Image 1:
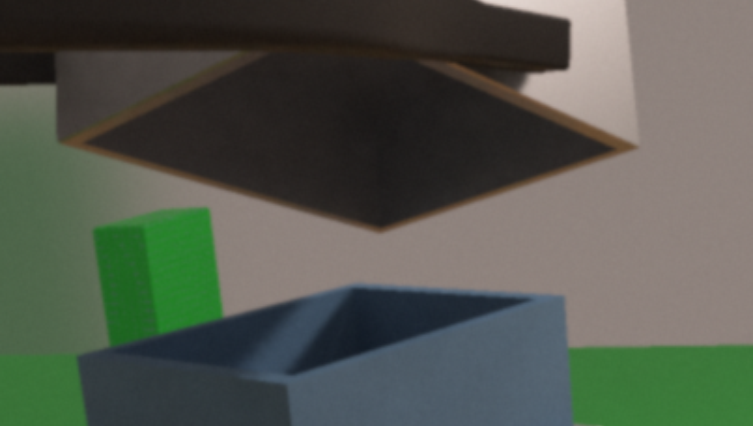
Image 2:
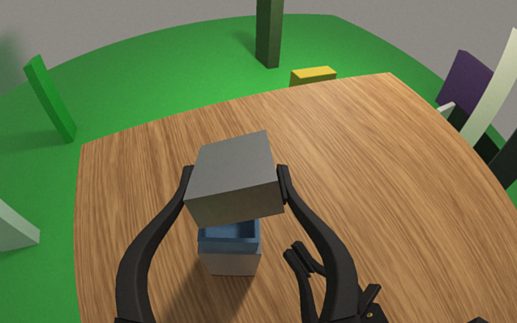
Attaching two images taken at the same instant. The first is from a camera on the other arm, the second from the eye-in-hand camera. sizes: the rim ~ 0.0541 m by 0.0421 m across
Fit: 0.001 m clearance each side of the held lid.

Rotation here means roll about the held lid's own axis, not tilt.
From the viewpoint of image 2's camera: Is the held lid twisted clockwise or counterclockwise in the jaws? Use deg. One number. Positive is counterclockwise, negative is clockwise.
-2
